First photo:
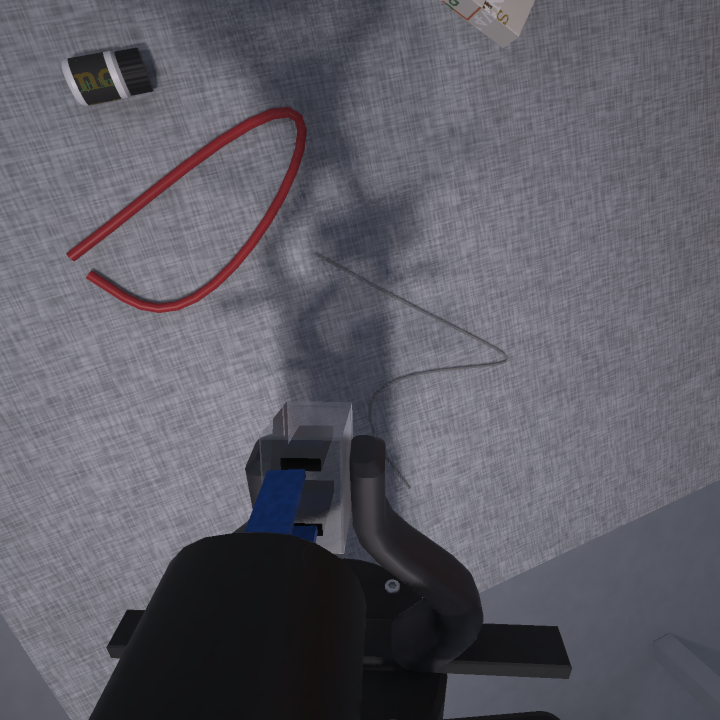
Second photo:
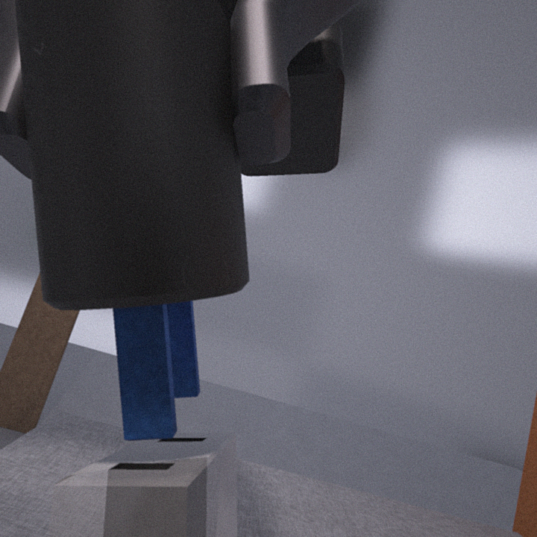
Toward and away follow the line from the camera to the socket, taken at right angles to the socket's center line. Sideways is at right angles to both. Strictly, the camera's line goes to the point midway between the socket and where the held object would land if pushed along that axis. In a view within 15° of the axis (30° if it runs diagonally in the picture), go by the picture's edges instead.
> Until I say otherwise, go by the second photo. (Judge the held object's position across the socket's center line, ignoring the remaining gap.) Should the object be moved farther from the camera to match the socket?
No

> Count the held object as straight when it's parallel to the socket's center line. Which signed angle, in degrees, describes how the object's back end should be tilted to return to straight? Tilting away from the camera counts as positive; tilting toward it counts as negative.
+15°

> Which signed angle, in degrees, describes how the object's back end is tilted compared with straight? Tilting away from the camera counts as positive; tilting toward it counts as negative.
-15°

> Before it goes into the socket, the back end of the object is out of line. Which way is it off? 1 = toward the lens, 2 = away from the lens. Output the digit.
1

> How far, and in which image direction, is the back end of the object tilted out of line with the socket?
7° to the left

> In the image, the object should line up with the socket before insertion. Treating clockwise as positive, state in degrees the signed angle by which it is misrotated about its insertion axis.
-5°

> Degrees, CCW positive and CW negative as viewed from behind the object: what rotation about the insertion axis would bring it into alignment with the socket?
-5°

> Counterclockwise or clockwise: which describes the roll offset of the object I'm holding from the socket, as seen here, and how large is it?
Counterclockwise, 5°.
